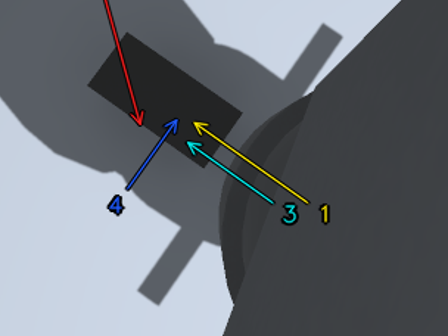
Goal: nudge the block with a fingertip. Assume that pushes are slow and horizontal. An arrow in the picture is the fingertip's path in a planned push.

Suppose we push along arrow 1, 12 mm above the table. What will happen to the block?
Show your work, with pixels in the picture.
The push goes from (307, 202) to (194, 122).
In the picture, it goes mostly left.
The center of mass is at (168, 103).
The push's line passes through the center of mass.
Pushing left, through the center of mass, slides it with almost no turn.
Answer: It slides along with almost no turn.
